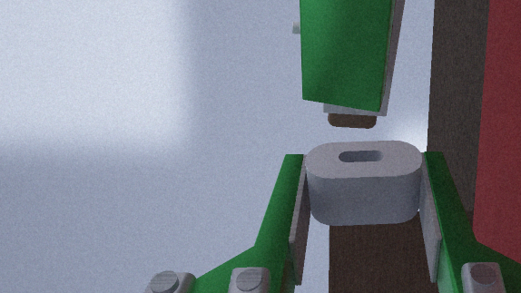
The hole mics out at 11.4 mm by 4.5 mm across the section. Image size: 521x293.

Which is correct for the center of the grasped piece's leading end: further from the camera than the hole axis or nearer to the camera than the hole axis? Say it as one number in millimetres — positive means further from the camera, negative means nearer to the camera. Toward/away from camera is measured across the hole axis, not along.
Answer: -4.8
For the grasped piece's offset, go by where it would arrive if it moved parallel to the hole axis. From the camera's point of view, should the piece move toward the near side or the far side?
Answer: Toward the far side.
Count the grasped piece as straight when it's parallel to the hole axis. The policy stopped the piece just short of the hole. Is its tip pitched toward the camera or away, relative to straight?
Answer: Its tip is pitched away from the camera.
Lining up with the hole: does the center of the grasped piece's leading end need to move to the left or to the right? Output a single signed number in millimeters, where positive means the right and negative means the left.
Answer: 2.0
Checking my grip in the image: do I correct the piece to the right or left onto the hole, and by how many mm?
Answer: Right, 2.0 mm
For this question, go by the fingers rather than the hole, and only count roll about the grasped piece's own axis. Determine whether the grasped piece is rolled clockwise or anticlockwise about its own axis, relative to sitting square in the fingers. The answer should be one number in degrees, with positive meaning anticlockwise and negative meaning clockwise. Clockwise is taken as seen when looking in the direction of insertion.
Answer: 13
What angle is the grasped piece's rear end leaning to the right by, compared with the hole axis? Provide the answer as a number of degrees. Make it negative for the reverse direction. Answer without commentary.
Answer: 6
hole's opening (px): (361, 156)
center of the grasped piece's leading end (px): (351, 122)
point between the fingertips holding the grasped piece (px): (354, 74)
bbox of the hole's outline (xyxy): [338, 150, 384, 162]
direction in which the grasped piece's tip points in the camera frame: [-0.10, 0.78, 0.61]
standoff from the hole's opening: 13.2 mm
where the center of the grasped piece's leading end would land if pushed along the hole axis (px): (353, 168)
